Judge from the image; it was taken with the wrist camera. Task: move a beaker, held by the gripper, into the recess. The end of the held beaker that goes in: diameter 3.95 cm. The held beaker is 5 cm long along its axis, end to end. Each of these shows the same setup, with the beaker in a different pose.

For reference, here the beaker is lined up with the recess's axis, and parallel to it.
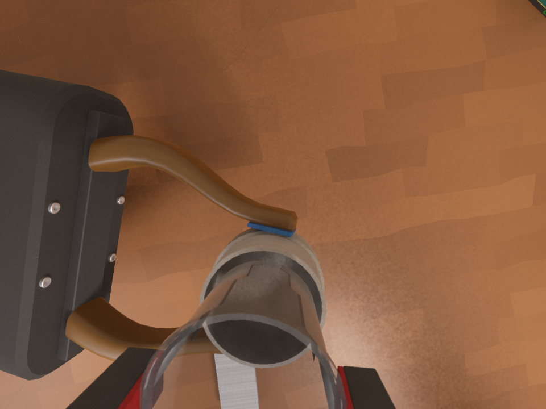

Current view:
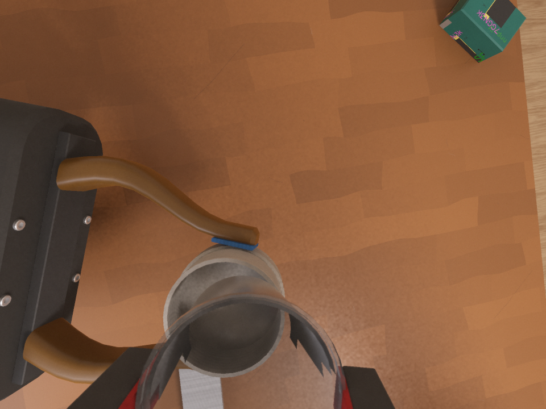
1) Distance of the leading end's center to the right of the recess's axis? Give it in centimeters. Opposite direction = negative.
0.7
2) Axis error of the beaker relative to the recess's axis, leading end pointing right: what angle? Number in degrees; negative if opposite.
-4
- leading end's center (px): (240, 328)

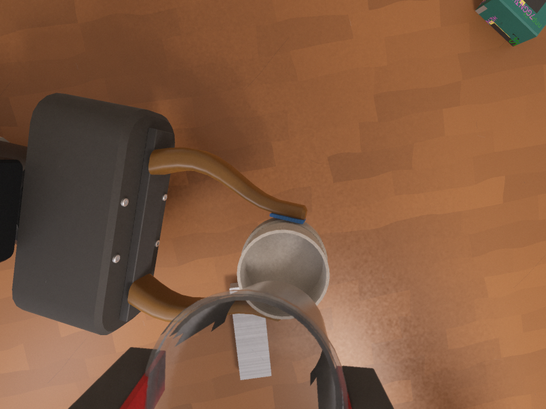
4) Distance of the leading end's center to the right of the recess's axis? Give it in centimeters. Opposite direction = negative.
-0.2
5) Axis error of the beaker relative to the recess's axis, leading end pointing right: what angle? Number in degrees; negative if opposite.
6
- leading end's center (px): (272, 334)
